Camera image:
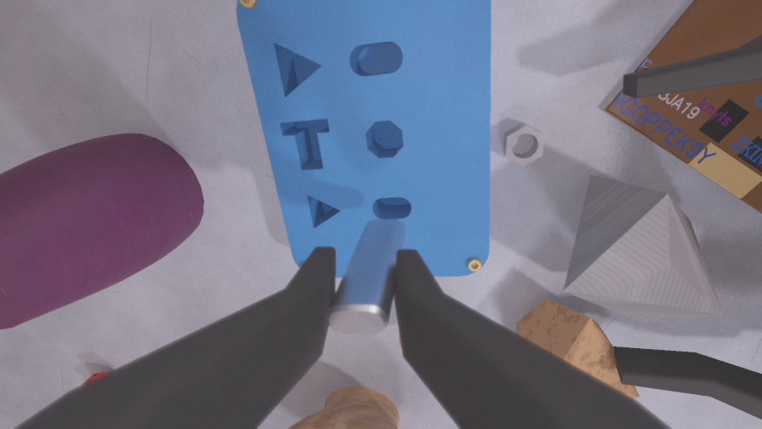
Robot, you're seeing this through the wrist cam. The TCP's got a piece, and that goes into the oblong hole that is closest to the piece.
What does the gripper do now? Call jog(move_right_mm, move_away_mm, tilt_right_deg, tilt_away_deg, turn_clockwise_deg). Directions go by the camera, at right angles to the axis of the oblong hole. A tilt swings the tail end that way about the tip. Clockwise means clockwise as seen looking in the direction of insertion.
jog(-0.1, -0.3, 0, 0, 0)
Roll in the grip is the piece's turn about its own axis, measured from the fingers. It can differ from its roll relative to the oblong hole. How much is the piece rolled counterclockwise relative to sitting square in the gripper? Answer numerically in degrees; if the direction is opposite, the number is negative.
9.1
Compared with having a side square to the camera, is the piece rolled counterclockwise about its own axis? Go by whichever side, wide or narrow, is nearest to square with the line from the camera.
yes
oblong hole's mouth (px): (391, 208)
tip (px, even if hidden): (385, 229)
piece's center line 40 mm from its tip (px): (361, 304)
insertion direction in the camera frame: [0.15, -0.40, 0.90]
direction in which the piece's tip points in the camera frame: [0.14, -0.40, 0.90]
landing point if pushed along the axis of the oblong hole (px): (391, 209)
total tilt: 0.1°
